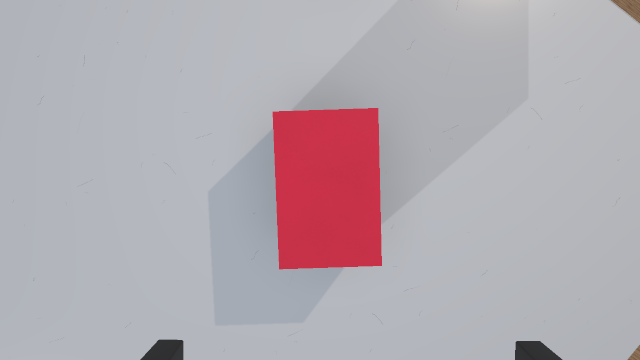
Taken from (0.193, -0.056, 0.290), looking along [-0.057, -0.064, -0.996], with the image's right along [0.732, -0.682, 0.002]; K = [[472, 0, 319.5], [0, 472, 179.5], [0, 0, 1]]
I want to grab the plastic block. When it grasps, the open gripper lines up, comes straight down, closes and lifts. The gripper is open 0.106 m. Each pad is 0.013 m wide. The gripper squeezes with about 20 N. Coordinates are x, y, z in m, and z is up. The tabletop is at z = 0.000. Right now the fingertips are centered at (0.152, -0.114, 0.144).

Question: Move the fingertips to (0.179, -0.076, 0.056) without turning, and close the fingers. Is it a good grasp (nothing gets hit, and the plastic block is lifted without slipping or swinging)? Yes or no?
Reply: Yes

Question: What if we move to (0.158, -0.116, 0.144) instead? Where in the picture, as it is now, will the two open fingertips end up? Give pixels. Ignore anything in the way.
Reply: (201, 353) and (532, 354)

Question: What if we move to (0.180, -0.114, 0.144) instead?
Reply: (245, 302) and (580, 303)

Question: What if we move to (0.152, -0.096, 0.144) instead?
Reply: (144, 319) and (477, 320)
